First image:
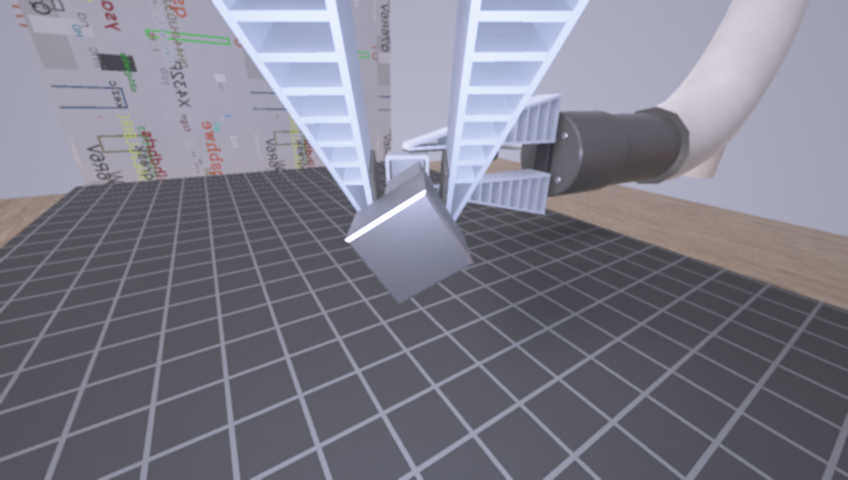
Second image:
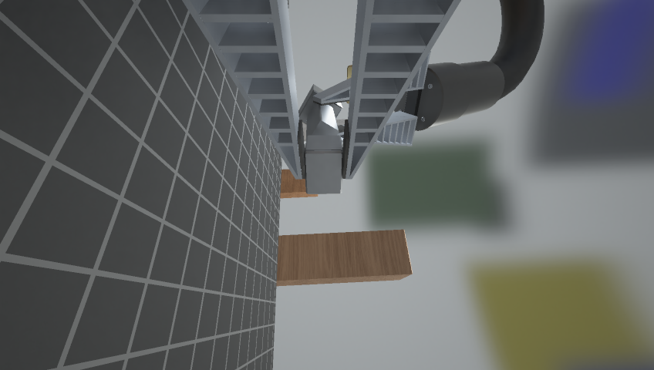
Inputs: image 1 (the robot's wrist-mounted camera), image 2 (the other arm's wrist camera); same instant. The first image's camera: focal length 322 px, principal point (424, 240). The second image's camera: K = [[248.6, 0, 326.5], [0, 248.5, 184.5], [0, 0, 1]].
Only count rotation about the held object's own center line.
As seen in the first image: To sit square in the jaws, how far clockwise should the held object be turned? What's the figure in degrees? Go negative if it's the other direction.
32
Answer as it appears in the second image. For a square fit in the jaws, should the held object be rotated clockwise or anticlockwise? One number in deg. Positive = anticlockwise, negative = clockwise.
32
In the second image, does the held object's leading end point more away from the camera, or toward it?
Toward
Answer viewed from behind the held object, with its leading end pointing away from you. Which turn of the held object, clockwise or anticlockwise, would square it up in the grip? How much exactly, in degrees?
32 degrees clockwise
